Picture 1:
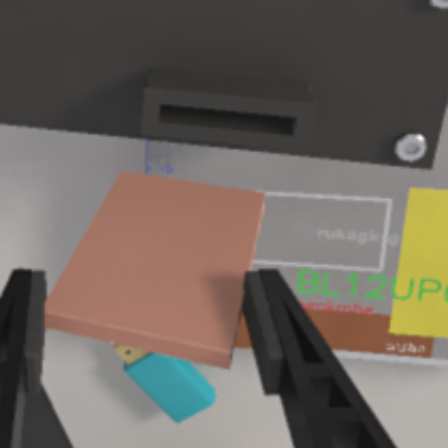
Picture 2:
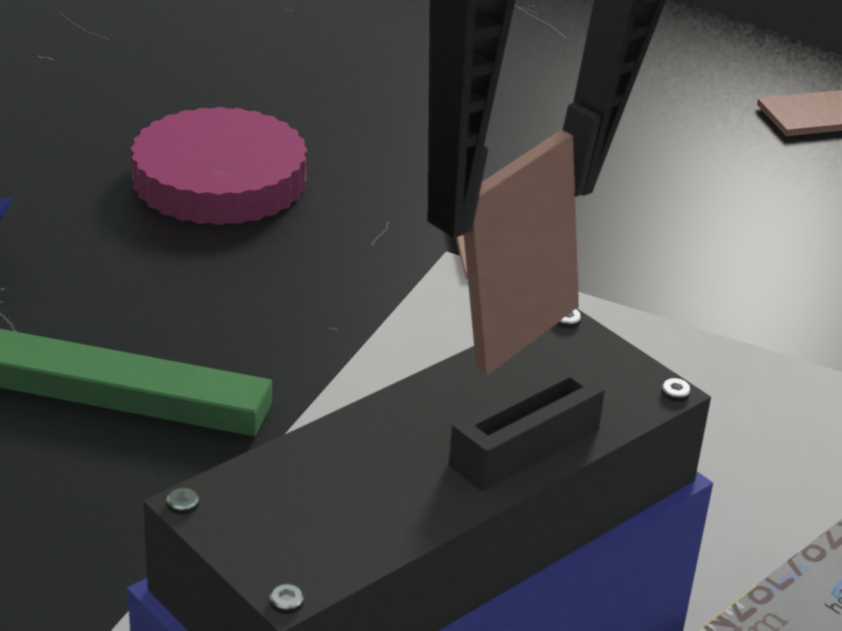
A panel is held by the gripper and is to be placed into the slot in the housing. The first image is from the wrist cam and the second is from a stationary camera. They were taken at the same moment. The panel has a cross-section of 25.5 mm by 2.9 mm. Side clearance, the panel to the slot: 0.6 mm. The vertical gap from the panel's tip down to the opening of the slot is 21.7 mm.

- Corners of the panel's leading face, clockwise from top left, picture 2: (476, 369), (568, 301), (579, 307), (487, 376)
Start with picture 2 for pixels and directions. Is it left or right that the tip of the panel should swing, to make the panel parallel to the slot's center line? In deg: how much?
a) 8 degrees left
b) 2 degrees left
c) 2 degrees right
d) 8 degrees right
a
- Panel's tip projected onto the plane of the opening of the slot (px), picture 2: (518, 426)
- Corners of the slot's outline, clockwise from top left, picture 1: (160, 103), (296, 117), (293, 136), (158, 122)
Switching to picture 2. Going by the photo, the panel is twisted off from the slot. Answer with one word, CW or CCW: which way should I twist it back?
CW
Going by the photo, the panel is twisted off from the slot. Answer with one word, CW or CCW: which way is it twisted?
CCW
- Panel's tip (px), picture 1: (191, 188)
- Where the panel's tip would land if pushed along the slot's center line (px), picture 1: (192, 131)
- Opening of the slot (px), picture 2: (529, 405)
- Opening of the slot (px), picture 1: (226, 119)
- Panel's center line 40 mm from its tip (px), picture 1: (133, 334)
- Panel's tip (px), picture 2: (528, 337)
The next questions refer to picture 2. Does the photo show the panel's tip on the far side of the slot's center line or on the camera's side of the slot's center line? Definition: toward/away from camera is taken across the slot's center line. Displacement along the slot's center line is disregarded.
Camera's side
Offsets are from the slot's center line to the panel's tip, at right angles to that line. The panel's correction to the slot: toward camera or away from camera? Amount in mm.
Away from camera, 7.1 mm.
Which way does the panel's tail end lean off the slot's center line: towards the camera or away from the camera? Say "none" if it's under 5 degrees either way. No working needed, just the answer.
Towards
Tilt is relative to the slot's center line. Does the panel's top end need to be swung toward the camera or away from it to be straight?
The top end needs to be swung away from the camera.
